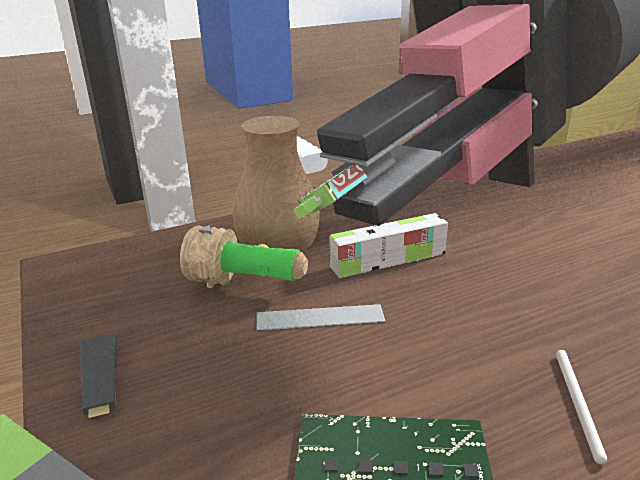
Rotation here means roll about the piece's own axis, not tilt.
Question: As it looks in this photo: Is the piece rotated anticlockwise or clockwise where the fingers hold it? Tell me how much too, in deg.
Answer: 32° anticlockwise
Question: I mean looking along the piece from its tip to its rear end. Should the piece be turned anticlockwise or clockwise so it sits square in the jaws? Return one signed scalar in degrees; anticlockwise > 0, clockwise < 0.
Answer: -32
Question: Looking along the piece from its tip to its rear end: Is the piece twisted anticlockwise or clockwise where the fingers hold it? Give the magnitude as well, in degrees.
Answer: 32° anticlockwise
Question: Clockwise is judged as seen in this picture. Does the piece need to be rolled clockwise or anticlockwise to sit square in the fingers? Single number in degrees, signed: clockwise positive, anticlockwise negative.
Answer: +32
